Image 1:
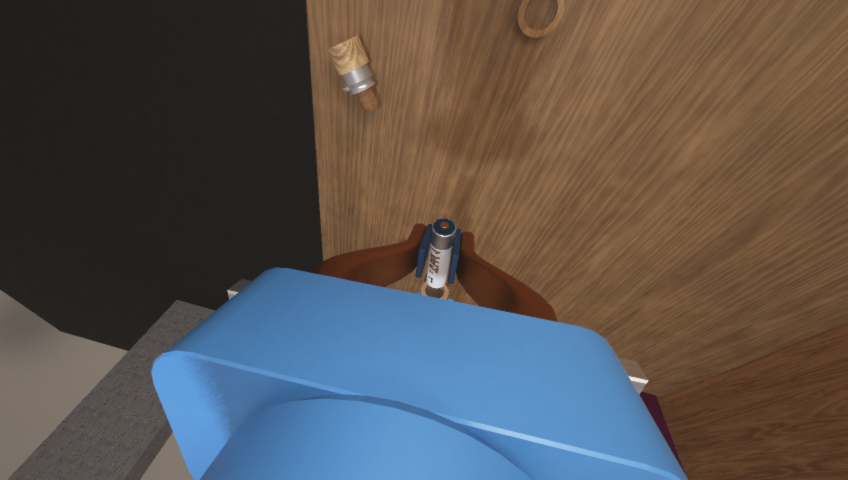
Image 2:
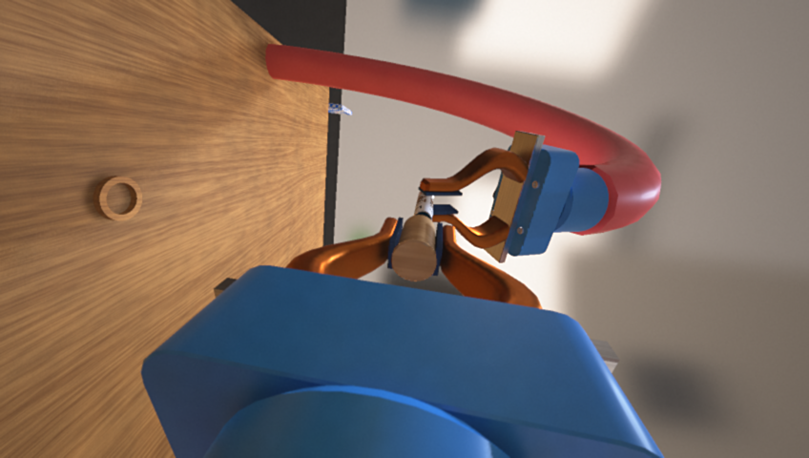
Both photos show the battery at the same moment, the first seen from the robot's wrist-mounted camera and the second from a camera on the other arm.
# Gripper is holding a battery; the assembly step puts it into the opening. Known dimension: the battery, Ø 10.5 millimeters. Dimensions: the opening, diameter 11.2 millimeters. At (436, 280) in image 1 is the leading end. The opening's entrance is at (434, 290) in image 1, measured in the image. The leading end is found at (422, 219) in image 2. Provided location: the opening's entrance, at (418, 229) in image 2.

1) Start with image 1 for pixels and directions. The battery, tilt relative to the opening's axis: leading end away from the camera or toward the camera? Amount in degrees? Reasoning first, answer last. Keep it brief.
Leading end at (436, 280)
30 mm back along its center line: (441, 246)
If it were straight, that would be at (441, 246)
The difference has a component of 0.0 px toward the camera
At about 1.7 px/mm, that's 0.0 / 1.7 = 0.0 mm
Its tail end leans asin(0.0 / 30) = 0° that way
=> 0 deg
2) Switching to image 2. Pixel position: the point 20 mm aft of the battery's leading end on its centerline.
(424, 207)
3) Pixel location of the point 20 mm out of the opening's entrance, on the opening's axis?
(421, 215)
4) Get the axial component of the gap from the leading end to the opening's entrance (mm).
13.4
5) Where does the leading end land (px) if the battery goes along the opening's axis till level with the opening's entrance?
(421, 229)
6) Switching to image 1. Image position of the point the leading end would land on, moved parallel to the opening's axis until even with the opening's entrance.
(434, 292)
